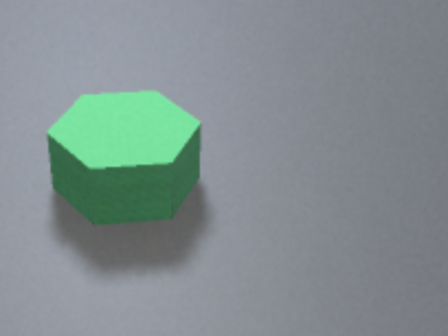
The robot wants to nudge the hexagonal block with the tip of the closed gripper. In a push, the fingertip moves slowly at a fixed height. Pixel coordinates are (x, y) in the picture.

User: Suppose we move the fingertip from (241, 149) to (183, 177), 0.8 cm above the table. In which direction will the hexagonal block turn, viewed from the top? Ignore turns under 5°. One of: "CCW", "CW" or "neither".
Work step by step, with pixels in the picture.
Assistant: In the picture, it goes mostly left.
The center of mass is at (126, 155). Projected to the push's height, it's at (126, 165).
The push's line passes below the center of mass.
Pushing left, below the center of mass, turns it clockwise.
Answer: CW
